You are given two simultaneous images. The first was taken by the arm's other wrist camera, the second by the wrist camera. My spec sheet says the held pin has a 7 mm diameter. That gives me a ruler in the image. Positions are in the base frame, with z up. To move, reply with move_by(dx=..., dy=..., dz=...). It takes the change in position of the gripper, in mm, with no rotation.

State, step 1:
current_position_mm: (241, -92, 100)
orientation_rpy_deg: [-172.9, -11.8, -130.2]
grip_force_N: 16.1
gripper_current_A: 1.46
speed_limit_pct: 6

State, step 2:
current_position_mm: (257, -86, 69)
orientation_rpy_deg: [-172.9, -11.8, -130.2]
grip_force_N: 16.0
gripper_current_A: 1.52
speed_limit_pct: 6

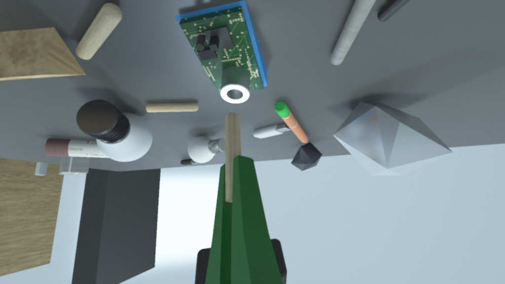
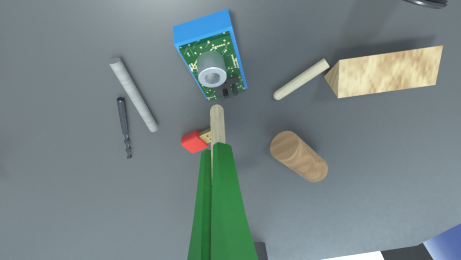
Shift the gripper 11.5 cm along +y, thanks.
move_by(dx=0, dy=115, dz=0)

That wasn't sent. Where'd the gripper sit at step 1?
(241, -92, 100)

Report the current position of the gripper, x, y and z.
(257, -86, 69)
